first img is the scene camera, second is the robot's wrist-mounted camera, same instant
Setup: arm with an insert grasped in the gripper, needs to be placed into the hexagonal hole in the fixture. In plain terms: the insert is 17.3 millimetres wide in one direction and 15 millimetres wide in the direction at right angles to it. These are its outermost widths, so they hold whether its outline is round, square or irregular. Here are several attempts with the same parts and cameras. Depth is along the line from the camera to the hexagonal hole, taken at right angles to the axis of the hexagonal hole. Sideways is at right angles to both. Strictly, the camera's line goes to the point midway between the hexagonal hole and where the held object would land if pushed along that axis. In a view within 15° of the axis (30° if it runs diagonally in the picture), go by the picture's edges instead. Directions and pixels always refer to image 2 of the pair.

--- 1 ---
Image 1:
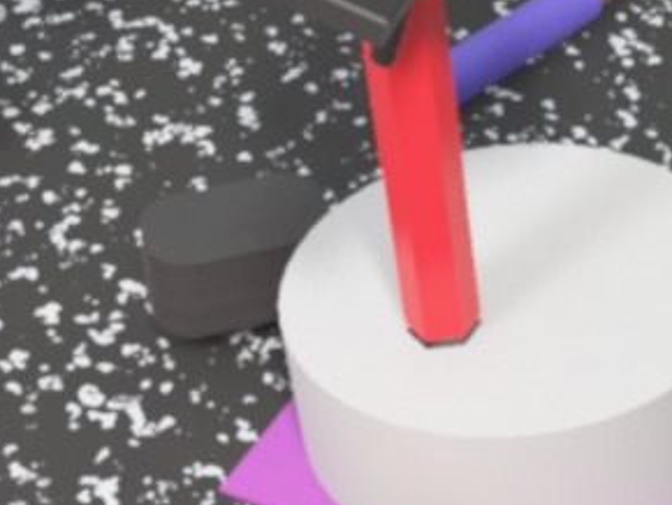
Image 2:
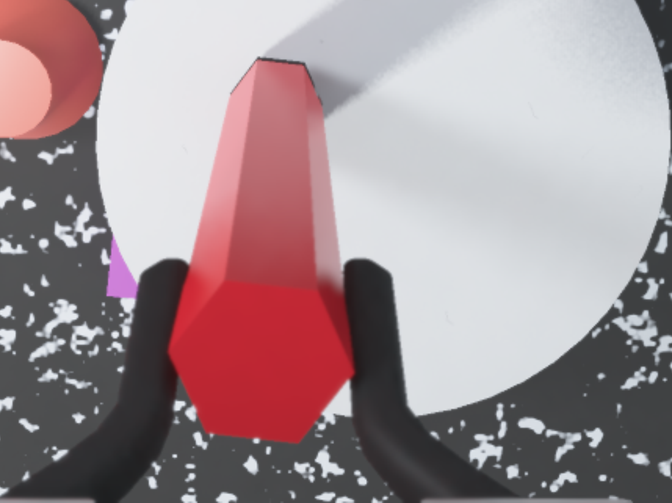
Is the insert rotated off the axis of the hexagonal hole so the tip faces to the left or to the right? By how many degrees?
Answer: 0°
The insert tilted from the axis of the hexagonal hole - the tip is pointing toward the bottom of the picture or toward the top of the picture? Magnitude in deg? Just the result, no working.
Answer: 0°
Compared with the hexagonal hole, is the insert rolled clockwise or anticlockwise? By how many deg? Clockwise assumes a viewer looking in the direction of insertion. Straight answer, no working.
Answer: 0°

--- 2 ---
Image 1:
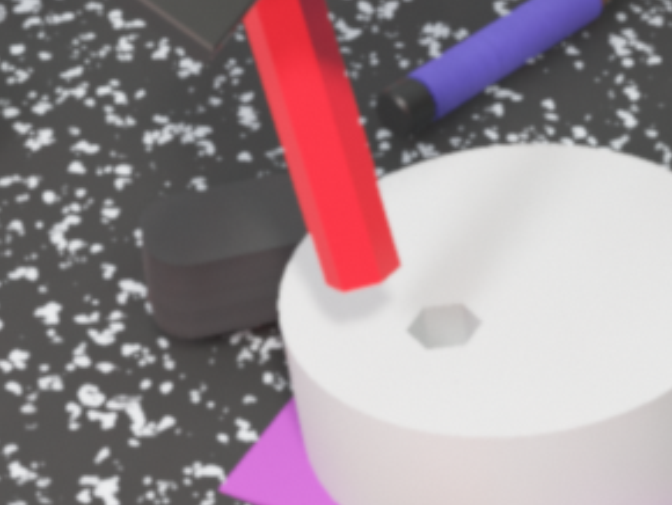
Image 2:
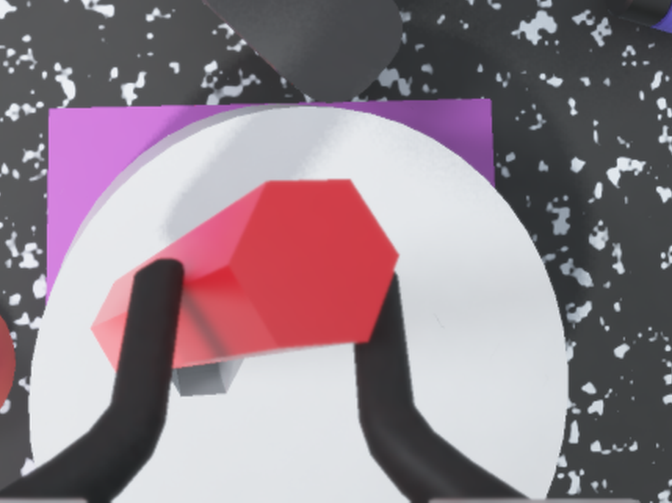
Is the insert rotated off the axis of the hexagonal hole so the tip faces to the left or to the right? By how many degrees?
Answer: left, 10°
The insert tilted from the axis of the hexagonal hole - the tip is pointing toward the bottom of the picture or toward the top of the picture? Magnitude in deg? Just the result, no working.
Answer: down, 16°
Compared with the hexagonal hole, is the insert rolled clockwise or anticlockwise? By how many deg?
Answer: 0°

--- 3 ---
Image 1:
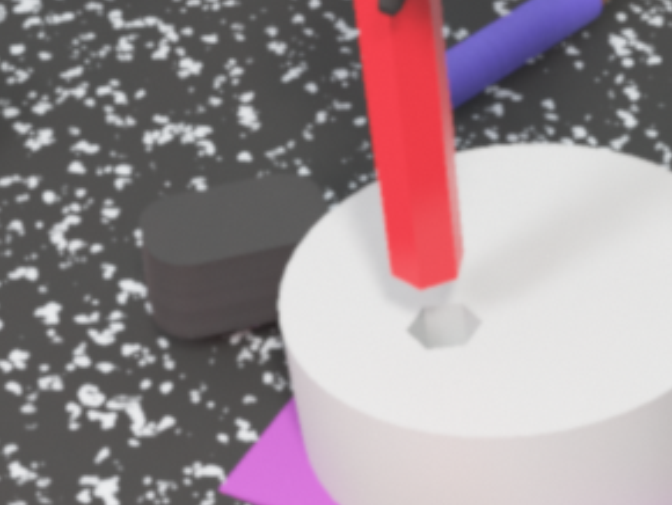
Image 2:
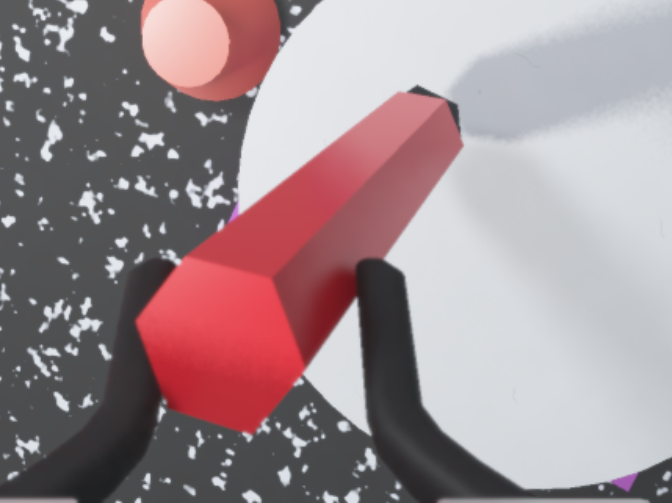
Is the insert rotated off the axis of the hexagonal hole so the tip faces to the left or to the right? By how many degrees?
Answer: right, 6°
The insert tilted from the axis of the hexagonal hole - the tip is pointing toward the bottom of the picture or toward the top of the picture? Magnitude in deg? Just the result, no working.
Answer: up, 2°
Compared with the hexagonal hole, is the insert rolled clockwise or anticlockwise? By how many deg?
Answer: anticlockwise, 17°

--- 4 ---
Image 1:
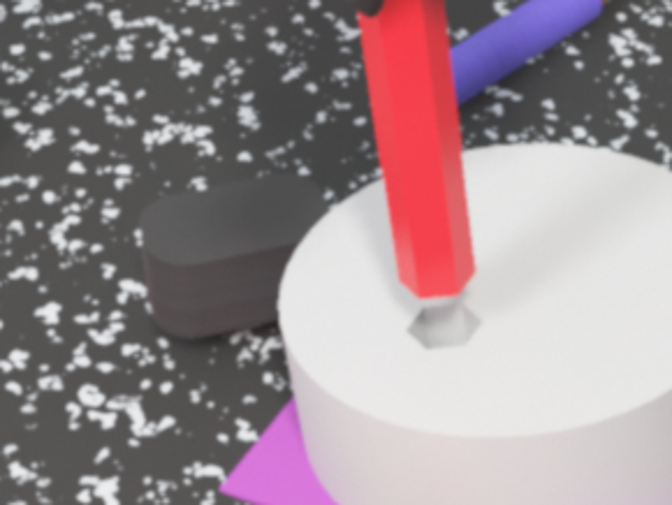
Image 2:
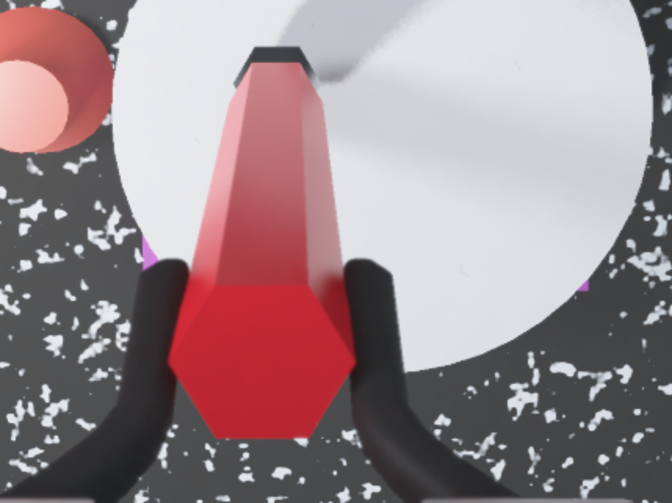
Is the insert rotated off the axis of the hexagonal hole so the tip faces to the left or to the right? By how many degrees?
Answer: 0°
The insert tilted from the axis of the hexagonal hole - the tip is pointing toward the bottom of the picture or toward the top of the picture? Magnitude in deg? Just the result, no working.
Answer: 0°
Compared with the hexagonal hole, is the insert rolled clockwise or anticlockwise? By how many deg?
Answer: 0°

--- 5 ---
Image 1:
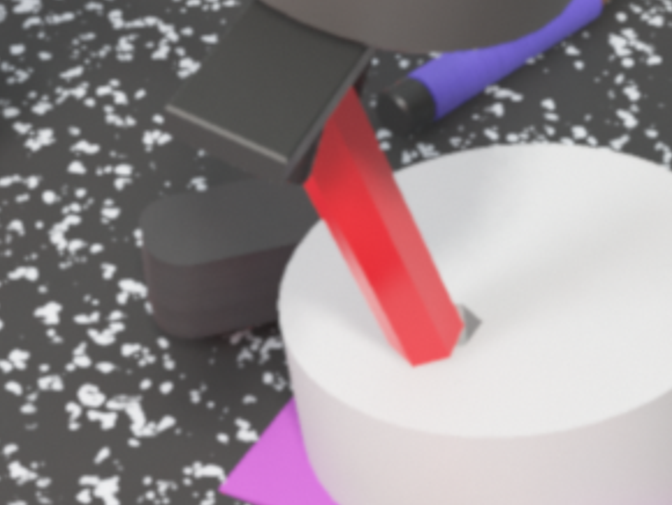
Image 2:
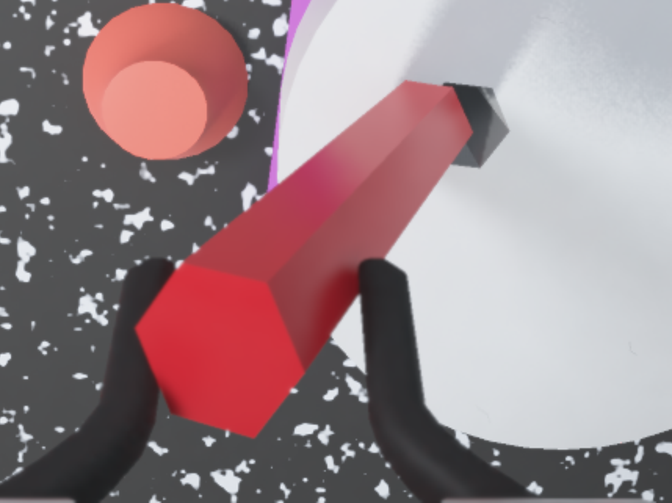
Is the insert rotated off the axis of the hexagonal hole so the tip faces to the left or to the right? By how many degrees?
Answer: right, 16°
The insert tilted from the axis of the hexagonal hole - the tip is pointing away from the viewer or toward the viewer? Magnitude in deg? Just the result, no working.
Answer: away, 12°
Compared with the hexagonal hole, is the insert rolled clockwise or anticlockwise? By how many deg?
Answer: anticlockwise, 3°
